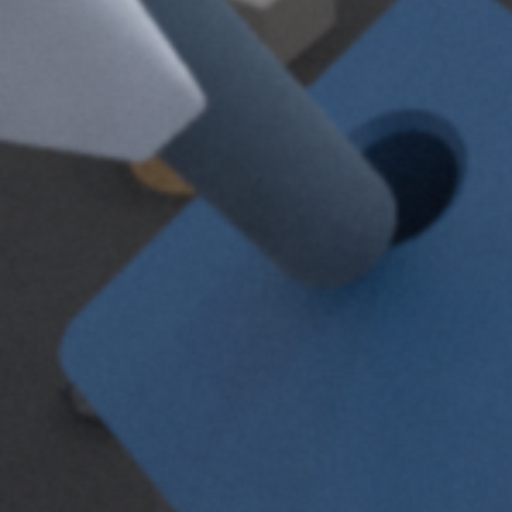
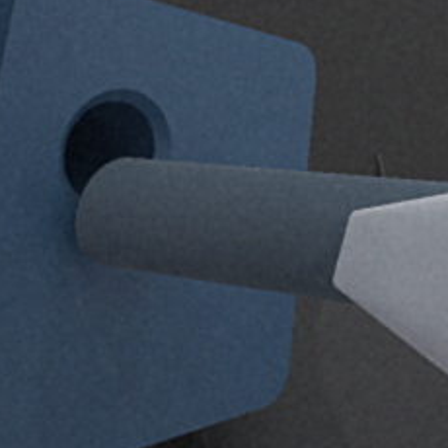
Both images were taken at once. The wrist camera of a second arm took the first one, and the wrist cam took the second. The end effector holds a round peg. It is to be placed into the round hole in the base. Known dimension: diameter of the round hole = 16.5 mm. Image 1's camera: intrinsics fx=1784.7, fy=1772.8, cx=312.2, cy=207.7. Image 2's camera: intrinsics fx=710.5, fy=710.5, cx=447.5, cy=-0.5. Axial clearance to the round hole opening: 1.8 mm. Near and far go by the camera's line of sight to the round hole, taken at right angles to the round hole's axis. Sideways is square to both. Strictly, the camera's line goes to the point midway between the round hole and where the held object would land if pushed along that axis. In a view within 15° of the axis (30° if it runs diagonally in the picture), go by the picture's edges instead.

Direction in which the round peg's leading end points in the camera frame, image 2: [-0.92, 0.03, 0.38]
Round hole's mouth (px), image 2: [119, 152]
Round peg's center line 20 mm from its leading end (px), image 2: [222, 222]
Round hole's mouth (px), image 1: [389, 179]
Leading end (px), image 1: [332, 225]
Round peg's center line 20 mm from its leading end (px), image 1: [262, 154]
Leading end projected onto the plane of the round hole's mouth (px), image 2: [112, 210]
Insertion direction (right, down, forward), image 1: [0.44, 0.49, 0.75]

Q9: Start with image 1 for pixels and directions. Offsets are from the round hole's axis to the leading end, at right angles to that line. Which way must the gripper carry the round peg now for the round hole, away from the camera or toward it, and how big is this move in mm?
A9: Away from the camera, 1 mm.

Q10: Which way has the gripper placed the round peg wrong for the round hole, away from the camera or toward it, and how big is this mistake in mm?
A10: Toward the camera, 1 mm.
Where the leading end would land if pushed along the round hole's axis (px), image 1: [339, 233]
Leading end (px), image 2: [120, 210]
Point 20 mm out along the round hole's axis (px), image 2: [207, 153]

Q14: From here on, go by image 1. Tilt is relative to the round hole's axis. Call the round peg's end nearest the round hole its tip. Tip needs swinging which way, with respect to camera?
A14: Toward the camera.

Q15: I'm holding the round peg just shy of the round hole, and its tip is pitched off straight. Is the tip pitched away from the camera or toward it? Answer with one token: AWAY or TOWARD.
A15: AWAY
